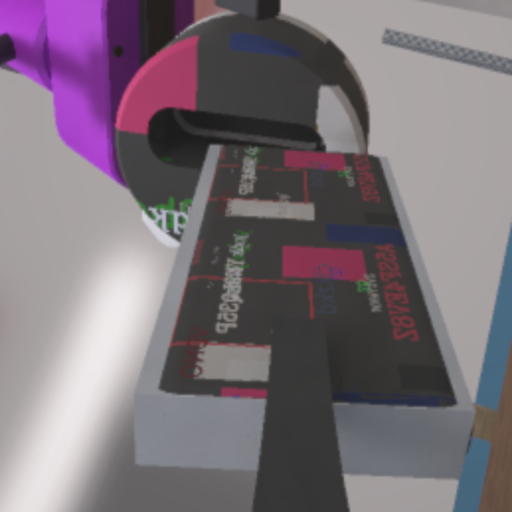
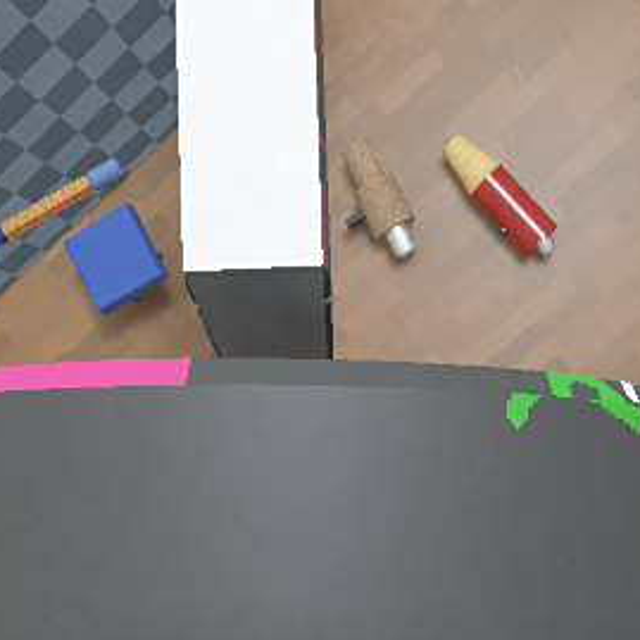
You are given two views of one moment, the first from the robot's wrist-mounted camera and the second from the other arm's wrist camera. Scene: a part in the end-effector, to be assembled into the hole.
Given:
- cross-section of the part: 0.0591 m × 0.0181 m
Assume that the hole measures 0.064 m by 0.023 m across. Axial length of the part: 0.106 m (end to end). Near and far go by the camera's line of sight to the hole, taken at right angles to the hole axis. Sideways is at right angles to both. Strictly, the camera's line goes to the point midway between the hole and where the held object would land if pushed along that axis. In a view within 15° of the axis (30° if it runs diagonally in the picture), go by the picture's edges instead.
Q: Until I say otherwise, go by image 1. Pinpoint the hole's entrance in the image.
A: (235, 145)
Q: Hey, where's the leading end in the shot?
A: (298, 173)
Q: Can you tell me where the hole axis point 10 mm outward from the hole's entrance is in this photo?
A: (228, 158)
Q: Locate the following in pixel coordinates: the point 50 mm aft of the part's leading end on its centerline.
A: (300, 258)
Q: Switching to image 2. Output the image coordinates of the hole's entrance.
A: (247, 410)
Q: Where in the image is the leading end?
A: (271, 347)
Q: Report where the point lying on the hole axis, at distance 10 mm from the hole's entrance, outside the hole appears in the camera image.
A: (247, 327)
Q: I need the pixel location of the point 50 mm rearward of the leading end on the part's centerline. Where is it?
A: (261, 21)
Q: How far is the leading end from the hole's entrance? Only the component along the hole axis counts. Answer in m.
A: 0.011 m
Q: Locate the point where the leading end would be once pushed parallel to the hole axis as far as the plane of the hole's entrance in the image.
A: (271, 425)
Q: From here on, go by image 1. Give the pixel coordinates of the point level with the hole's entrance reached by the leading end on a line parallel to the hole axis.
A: (303, 157)
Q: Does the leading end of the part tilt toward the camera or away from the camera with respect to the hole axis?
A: Away
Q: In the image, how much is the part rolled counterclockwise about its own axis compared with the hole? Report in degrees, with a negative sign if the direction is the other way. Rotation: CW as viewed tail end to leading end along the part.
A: 0
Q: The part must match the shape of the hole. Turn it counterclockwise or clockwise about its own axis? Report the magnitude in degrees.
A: 0°
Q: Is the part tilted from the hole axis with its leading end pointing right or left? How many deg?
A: Left, 7°
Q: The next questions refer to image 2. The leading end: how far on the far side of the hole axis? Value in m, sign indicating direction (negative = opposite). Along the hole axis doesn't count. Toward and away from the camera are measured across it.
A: +0.024
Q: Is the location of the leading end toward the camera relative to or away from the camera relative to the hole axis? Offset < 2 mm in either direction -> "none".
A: Away
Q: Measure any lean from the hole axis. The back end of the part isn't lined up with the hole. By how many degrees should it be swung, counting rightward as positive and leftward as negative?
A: +2°
